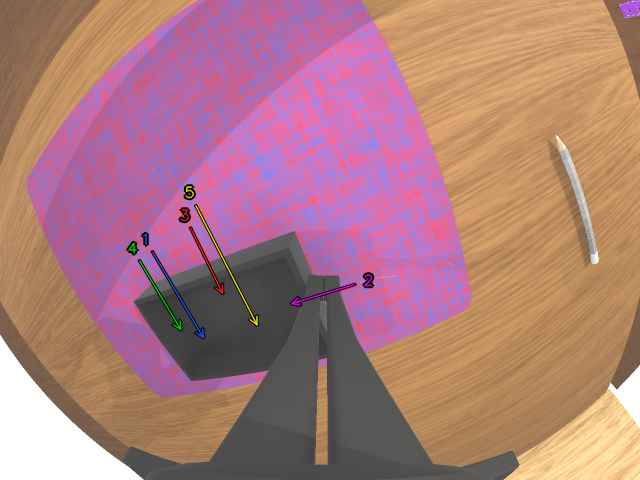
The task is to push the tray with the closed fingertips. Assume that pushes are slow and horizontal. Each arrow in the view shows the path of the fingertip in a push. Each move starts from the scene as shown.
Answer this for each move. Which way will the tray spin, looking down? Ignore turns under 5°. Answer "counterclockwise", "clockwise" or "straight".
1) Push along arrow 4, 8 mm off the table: counterclockwise
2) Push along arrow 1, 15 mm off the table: counterclockwise
